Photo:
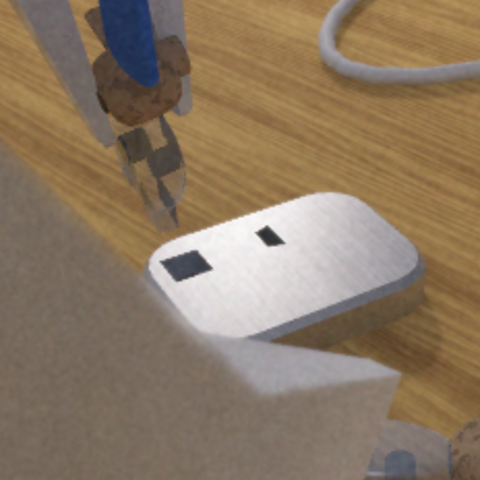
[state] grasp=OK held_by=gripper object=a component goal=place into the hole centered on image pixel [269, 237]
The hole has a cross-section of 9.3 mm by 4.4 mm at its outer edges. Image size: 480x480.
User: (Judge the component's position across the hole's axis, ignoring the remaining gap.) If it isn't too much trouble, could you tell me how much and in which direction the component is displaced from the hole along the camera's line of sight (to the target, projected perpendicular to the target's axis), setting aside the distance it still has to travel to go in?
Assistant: 24.3 mm toward the camera
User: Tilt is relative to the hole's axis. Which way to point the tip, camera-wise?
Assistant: Toward the camera.
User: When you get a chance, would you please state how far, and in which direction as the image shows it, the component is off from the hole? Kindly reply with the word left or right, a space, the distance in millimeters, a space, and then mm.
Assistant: left 22.7 mm
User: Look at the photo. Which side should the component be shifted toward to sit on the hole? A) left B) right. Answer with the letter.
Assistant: B
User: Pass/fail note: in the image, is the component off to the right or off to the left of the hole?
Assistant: Off to the left
